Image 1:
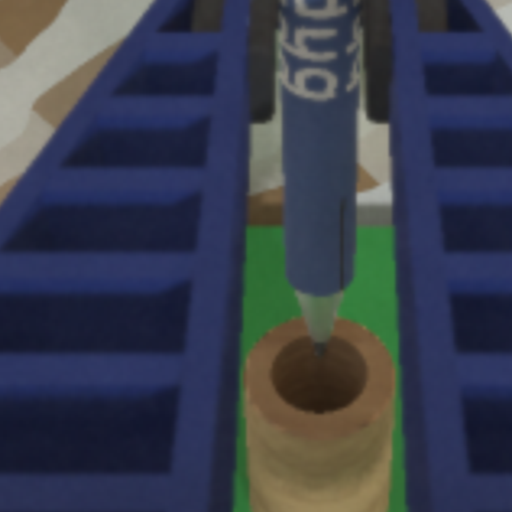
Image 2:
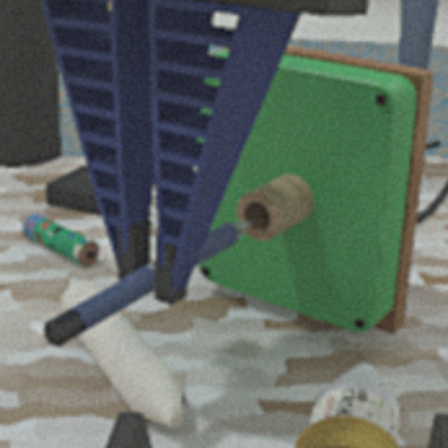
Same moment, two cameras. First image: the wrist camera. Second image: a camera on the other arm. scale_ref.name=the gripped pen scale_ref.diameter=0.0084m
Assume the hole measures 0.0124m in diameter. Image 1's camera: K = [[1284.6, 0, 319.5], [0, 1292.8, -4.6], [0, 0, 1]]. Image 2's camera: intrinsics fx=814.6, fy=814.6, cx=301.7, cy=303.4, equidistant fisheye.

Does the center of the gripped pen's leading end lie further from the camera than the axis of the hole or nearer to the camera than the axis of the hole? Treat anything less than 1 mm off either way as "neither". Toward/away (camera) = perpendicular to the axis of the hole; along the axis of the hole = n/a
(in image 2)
neither
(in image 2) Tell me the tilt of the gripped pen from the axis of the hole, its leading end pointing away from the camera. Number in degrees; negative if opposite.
0
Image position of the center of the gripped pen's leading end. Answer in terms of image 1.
[320, 355]
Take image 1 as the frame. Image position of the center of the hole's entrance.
[319, 372]
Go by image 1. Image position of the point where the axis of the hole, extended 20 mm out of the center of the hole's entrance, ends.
[319, 262]
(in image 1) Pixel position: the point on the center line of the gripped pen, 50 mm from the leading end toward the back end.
[320, 37]
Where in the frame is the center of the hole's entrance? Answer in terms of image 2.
[257, 217]
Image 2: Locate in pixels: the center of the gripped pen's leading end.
[253, 220]
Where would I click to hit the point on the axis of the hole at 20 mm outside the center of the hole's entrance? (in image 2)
[226, 233]
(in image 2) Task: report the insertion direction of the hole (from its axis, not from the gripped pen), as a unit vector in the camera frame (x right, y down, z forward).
[0.51, -0.39, 0.77]
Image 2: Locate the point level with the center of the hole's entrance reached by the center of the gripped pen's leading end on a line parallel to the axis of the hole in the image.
[257, 218]
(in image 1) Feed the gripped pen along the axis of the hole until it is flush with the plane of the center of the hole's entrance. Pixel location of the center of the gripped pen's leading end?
[320, 368]
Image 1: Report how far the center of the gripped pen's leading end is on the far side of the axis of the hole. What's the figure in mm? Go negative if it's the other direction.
1
